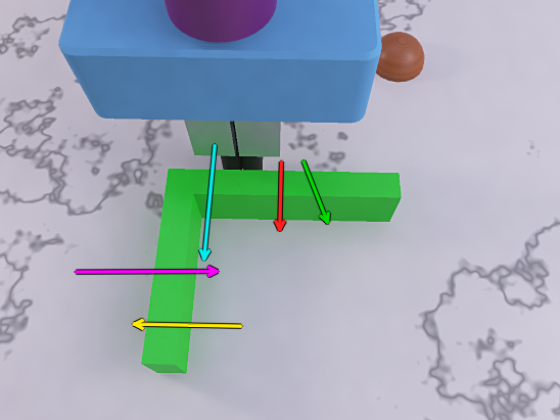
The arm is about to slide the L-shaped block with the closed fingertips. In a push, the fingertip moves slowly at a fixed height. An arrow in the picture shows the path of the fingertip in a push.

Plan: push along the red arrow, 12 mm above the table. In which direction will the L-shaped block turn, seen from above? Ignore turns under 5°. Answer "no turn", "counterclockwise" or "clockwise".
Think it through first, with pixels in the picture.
The push goes from (281, 162) to (279, 229).
In the picture, it goes mostly down.
The center of mass is at (241, 229).
The push's line passes right of the center of mass.
Pushing down, right of the center of mass, turns it clockwise.
Answer: clockwise
